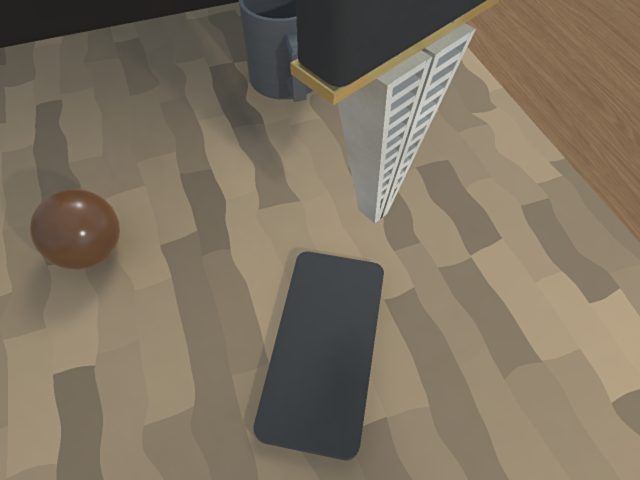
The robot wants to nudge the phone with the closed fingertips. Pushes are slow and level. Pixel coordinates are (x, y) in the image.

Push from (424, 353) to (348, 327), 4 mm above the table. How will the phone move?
It slides, and turns counterclockwise by about 15° (seen from above).

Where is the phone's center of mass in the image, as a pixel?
(324, 344)
